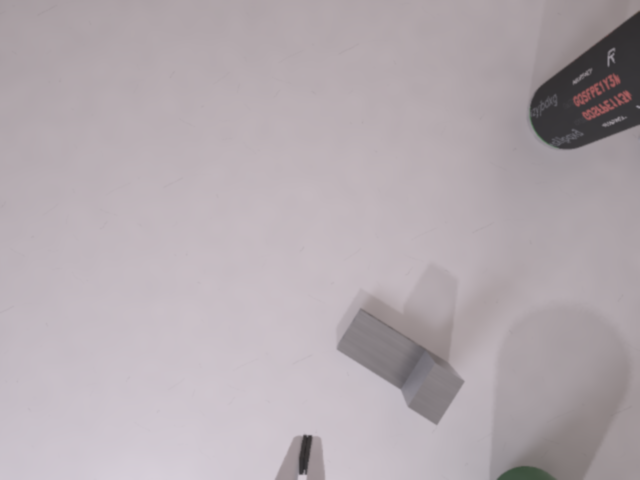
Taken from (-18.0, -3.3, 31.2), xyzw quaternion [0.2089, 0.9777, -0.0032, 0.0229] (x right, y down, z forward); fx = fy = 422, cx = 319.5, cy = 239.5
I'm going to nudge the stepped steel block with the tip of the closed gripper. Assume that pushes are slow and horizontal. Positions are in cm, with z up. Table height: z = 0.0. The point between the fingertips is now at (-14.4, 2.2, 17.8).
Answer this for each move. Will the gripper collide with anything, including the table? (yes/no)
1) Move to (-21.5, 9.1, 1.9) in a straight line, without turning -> yes
